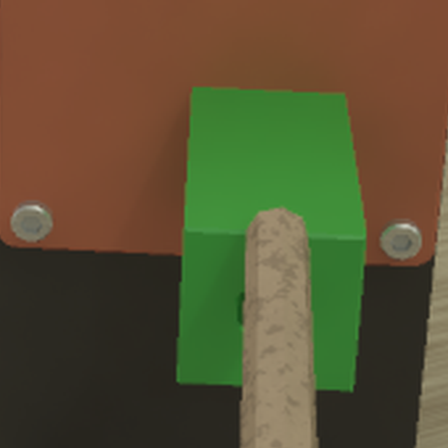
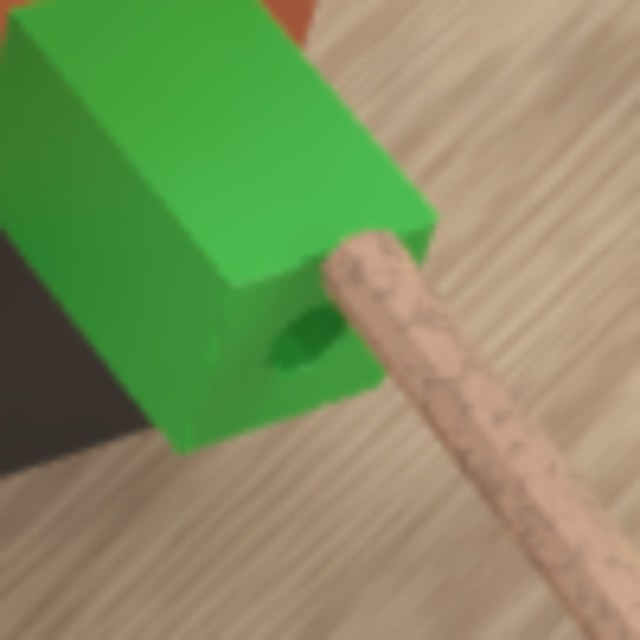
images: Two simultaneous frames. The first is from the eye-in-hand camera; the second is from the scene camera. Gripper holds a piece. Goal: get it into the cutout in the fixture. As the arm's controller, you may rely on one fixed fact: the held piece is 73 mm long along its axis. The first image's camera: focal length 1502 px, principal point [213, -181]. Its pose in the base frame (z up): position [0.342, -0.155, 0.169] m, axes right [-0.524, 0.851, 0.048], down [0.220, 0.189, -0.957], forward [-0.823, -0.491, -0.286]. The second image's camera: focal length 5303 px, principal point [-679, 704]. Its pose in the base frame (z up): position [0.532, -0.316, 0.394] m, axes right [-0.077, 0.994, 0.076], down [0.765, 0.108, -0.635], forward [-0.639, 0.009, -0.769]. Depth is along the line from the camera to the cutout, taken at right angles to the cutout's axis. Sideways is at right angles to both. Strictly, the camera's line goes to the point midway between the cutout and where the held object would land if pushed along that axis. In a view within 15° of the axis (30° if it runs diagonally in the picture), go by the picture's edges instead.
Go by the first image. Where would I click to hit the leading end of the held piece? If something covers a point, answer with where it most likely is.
[277, 231]
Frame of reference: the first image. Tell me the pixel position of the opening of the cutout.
[270, 312]
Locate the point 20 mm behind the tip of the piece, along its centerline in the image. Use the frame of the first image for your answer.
[278, 340]
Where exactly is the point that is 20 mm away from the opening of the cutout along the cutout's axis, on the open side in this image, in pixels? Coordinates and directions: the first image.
[274, 422]
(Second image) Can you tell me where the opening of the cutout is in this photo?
[310, 339]
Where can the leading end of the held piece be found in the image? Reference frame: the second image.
[354, 255]
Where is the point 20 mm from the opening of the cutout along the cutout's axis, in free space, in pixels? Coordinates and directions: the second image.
[436, 495]
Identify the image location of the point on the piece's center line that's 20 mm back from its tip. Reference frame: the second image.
[478, 419]
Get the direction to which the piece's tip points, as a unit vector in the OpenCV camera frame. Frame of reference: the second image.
[-0.42, -0.74, 0.53]
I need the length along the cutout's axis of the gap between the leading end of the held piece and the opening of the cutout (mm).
1.8
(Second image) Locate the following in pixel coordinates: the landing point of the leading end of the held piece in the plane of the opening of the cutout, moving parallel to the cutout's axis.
[342, 241]
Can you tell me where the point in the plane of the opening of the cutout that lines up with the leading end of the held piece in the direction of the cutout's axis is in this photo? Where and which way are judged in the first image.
[277, 223]
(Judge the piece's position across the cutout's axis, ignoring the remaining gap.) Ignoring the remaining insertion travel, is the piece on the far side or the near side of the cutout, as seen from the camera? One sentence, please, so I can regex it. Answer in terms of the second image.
It is on the near side.
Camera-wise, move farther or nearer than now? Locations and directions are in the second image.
Farther
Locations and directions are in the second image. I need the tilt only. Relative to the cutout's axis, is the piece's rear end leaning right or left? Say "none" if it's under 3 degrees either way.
none
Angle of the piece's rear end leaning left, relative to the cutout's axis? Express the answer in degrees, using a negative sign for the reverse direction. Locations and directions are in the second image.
+2
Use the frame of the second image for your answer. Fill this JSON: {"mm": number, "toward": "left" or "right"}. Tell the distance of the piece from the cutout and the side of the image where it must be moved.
{"mm": 7.5, "toward": "left"}
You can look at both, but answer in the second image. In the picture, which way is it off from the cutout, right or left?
right
